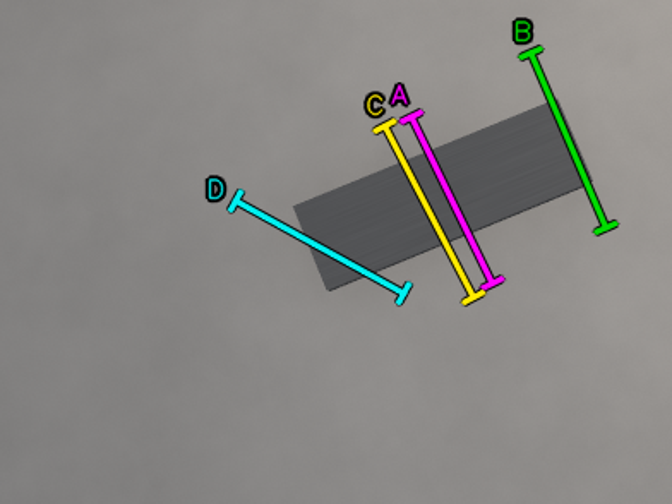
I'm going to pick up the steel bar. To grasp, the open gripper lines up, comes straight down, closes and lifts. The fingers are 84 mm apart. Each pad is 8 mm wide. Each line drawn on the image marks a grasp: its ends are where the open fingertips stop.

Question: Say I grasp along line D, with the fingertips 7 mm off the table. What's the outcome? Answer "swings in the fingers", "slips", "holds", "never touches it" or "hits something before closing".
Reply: slips
